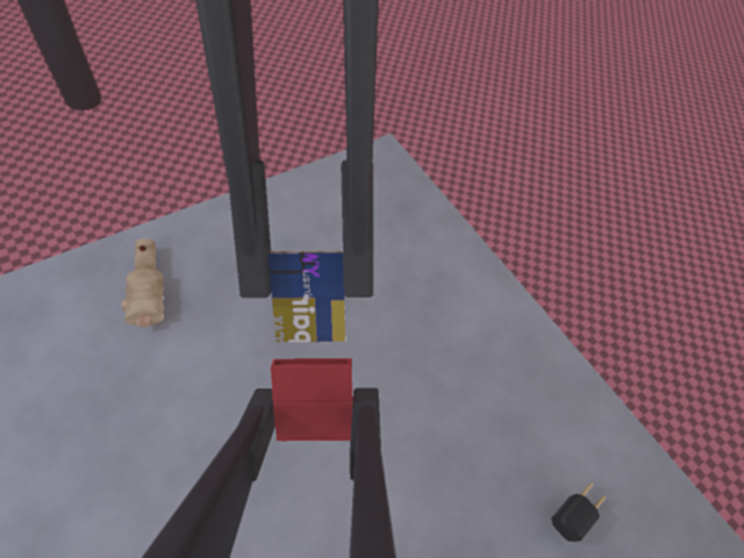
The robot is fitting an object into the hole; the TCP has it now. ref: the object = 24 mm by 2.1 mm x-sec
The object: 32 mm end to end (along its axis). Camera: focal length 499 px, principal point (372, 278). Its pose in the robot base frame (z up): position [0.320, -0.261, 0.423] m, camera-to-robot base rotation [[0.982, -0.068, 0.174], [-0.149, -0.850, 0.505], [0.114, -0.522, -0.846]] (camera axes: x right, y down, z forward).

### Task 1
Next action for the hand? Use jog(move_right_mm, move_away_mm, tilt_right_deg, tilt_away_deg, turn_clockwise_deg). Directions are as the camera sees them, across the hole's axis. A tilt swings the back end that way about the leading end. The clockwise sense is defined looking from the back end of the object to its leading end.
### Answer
jog(0.0, 0.0, 0, 0, 0)
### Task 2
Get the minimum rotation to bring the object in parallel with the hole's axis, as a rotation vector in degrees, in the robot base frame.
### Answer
[0, 0, 0]
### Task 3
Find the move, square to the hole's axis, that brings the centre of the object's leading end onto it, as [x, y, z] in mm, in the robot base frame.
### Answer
[0.0, 0.0, 0.0]
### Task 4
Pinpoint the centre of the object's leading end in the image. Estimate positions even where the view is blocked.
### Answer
(310, 340)
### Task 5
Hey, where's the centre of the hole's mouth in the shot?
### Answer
(311, 361)
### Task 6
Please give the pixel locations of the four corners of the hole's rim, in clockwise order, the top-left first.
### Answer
(276, 359), (348, 359), (348, 364), (274, 364)
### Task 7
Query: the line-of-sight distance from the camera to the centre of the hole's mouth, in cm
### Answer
17.8 cm
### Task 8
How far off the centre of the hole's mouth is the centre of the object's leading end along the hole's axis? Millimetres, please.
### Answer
8 mm
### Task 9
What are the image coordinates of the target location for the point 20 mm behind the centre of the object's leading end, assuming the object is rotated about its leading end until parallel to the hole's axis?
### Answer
(307, 286)
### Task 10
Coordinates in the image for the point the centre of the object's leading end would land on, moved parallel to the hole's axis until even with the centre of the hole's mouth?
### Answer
(311, 361)
